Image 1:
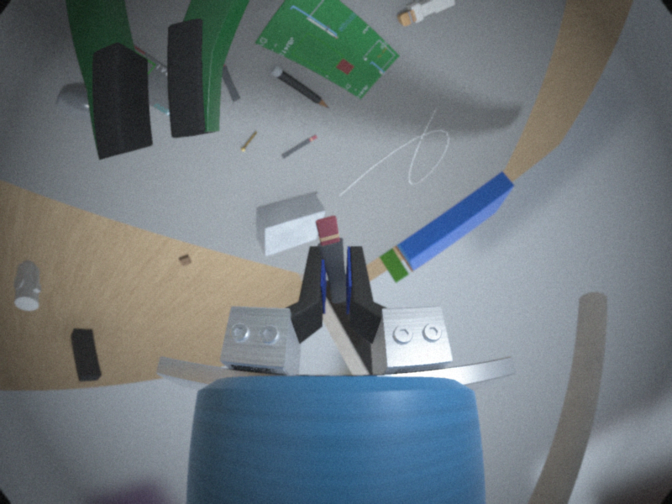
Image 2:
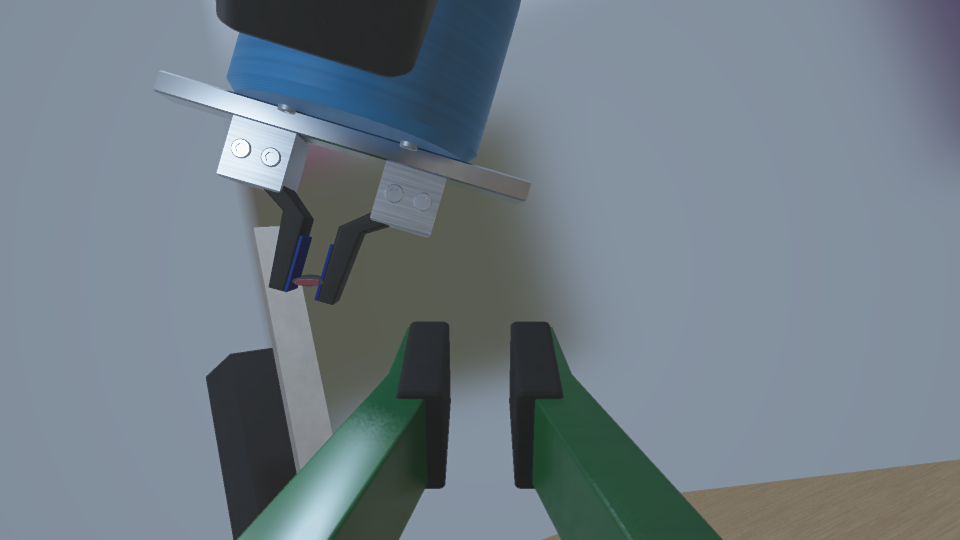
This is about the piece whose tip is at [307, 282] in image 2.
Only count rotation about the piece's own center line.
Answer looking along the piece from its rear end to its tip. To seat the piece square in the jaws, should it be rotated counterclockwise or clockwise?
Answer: Counterclockwise
